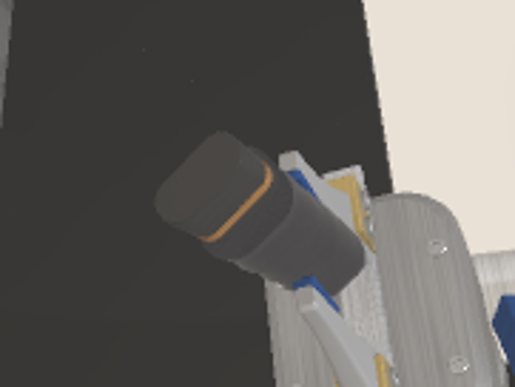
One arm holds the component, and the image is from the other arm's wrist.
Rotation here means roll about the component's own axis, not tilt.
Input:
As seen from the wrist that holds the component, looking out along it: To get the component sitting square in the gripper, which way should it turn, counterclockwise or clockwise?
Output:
counterclockwise
